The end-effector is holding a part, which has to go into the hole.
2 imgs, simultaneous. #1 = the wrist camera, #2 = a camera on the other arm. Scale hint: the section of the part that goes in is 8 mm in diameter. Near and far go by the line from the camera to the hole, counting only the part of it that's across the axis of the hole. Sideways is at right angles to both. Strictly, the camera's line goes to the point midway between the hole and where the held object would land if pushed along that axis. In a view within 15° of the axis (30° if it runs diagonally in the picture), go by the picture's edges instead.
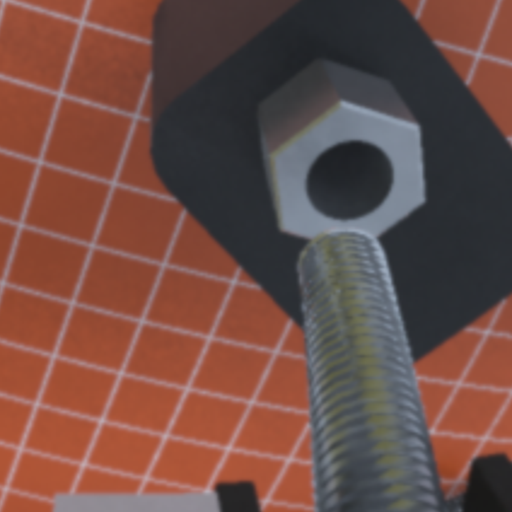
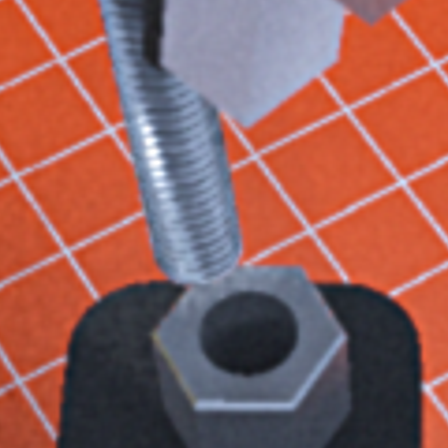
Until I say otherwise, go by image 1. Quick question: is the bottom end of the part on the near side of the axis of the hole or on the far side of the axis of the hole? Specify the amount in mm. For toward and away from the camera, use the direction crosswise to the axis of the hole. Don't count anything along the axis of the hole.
0.7 mm to the far side

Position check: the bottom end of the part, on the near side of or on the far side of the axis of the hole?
Far side

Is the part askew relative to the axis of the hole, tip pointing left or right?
Right

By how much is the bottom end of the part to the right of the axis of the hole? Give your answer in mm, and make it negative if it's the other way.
-3.5

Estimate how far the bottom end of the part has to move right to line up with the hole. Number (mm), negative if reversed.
3.5

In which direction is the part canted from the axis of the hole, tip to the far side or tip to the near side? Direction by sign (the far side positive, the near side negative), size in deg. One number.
4

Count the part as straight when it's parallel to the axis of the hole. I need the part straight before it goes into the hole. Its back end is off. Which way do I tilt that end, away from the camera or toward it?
Away from the camera.

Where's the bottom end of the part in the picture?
[341, 262]

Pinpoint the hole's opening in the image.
[350, 181]

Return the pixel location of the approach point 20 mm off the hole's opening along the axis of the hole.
[394, 285]

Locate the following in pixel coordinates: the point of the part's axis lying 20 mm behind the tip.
[363, 394]

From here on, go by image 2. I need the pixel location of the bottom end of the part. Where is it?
[198, 253]

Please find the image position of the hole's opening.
[248, 333]

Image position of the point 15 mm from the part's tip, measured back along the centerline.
[176, 140]

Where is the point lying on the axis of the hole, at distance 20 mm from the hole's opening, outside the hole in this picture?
[233, 209]

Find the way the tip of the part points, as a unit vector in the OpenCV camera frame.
[0.04, 0.63, 0.77]

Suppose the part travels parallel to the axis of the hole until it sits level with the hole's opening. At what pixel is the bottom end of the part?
[209, 329]

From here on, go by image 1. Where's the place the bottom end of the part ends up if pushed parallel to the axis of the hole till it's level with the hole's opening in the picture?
[319, 199]
